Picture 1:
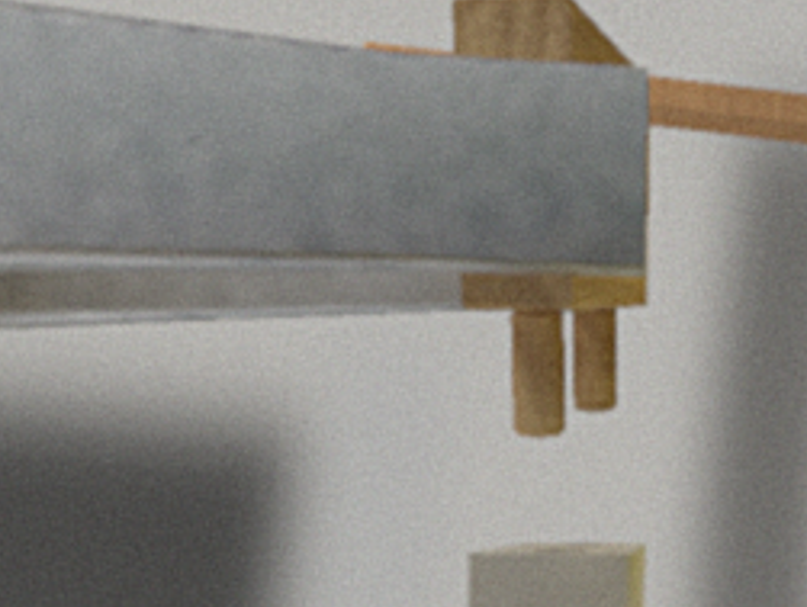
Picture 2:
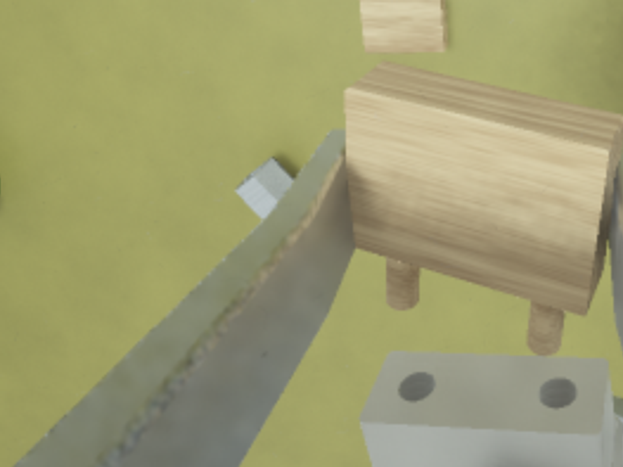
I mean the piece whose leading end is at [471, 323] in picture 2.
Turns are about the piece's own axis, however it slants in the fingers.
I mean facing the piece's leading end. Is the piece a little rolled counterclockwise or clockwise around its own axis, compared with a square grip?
Counterclockwise

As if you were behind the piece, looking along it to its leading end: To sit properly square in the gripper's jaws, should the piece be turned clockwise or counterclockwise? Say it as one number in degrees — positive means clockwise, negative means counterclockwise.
-16
